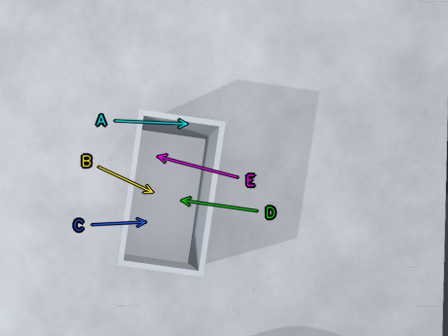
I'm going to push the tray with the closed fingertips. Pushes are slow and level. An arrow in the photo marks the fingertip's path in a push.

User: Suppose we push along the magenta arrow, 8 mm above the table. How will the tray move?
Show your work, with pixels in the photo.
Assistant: The push goes from (237, 177) to (158, 156).
In the photo, it goes mostly left.
The center of mass is at (166, 195).
The push's line passes above the center of mass.
Pushing left, above the center of mass, turns it counterclockwise.
Answer: It slides, and turns counterclockwise by about 50° (seen from above).
